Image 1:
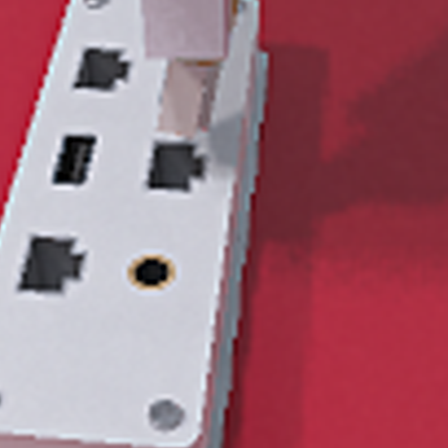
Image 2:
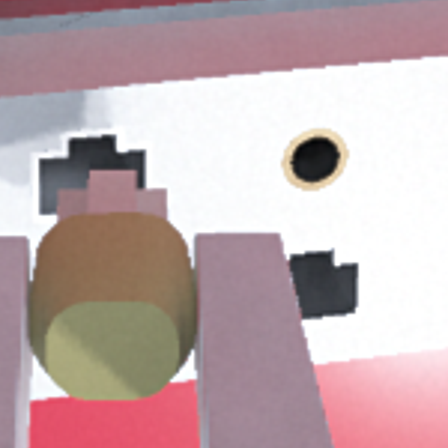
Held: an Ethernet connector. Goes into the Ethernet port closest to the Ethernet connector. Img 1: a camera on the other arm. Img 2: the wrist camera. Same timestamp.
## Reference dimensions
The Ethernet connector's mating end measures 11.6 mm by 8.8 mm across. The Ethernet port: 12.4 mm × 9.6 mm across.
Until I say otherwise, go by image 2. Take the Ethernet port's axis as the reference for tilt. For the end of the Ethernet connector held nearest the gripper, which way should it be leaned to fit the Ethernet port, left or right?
right

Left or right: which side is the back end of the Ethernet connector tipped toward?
Left

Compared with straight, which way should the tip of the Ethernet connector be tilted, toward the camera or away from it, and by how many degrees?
Toward the camera, 12.7°

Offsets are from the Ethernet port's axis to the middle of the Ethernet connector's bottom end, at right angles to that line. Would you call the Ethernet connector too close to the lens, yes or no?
Yes

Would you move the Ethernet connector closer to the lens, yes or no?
No

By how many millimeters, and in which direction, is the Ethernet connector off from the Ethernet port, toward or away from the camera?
1.5 mm toward the camera
